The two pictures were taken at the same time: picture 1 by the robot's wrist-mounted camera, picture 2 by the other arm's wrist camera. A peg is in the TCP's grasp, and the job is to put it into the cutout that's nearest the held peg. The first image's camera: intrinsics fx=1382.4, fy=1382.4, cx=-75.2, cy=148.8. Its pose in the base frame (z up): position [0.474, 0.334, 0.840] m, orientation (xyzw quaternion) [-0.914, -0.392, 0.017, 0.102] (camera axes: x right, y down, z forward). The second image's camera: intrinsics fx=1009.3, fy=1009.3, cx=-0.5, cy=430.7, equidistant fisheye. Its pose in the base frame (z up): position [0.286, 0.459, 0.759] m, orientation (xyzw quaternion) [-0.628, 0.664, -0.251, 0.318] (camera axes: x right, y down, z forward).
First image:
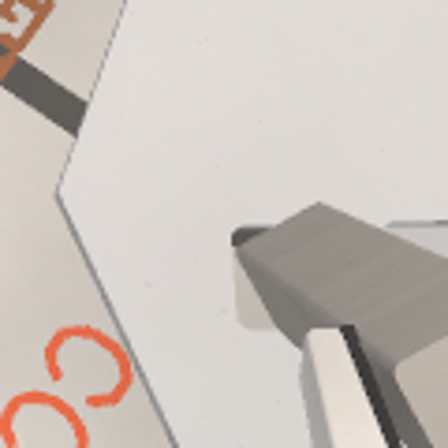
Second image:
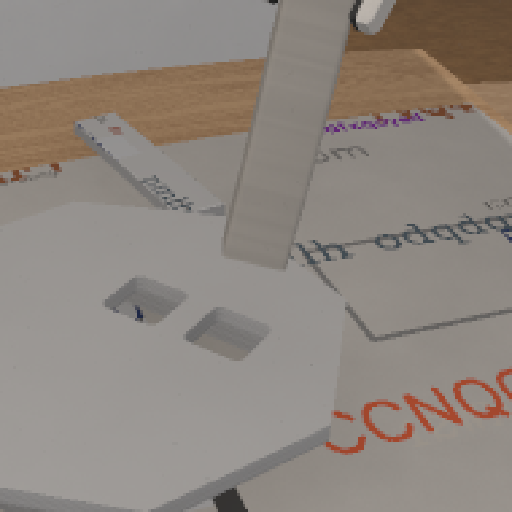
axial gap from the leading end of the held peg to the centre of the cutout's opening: 28.2 mm
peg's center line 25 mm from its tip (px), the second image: [276, 164]
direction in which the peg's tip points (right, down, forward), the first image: [0.02, -0.08, 1.00]
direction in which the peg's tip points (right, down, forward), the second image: [-0.14, 0.83, 0.55]
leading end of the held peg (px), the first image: [302, 268]
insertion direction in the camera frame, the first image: [-0.05, 0.20, 0.98]
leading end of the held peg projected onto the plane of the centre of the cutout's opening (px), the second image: [249, 337]
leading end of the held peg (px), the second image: [253, 252]
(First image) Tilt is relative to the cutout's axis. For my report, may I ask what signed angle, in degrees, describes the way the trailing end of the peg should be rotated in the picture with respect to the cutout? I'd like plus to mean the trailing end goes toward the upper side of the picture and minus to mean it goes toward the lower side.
+14°
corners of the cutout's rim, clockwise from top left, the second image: [180, 338], [217, 304], [275, 328], [239, 363]
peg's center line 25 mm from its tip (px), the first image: [344, 296]
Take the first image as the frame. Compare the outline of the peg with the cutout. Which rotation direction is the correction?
Clockwise
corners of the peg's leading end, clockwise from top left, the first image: [232, 249], [323, 198], [372, 287], [282, 337]
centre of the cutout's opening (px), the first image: [285, 276]
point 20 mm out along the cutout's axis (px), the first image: [320, 263]
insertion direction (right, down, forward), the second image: [0.11, 0.73, 0.67]
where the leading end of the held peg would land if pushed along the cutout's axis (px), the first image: [254, 286]
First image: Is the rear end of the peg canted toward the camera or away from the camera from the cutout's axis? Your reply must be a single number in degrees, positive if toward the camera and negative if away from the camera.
9
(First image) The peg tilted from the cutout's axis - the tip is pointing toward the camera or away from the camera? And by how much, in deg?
9° away
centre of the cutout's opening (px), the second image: [228, 333]
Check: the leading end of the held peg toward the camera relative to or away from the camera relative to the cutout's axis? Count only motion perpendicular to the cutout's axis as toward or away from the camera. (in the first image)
toward
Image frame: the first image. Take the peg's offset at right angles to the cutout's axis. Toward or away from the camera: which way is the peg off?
Toward the camera
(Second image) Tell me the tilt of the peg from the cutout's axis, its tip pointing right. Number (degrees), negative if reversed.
-12
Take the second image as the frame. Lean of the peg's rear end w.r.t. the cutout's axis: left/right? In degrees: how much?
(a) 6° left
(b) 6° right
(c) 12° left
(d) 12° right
d
